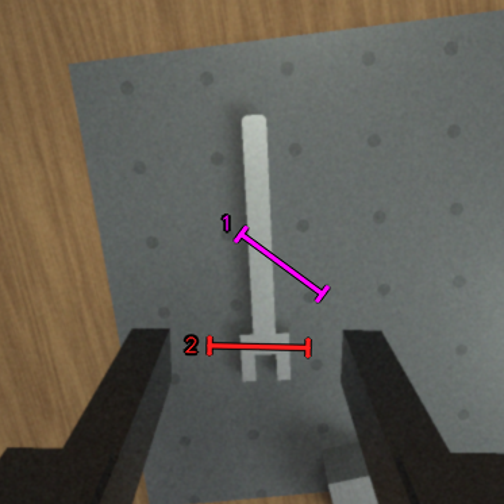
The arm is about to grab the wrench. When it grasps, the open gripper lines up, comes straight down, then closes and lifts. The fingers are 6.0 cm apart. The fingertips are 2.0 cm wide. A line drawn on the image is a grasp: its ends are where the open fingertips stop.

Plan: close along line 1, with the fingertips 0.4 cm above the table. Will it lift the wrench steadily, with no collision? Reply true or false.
false
